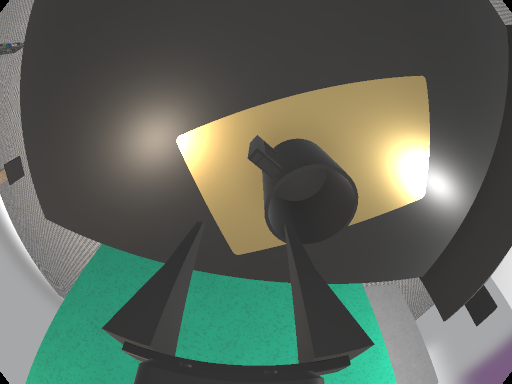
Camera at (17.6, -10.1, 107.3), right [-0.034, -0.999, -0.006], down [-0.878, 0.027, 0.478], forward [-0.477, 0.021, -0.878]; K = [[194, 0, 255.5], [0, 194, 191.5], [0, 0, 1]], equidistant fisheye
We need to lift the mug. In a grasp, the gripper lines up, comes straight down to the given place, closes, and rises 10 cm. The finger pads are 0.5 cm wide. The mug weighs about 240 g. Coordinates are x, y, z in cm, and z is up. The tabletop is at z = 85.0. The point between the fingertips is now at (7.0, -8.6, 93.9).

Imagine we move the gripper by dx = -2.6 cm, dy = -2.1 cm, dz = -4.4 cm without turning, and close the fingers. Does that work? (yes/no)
no

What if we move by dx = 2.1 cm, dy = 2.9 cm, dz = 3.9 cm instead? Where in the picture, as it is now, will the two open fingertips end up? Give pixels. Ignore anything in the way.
(151, 232) and (249, 238)

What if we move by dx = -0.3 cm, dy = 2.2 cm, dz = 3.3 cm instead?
(170, 250) and (260, 255)

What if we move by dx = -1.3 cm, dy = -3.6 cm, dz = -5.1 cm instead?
(247, 204) and (309, 205)

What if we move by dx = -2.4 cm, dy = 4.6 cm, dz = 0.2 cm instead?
(166, 241) and (235, 246)
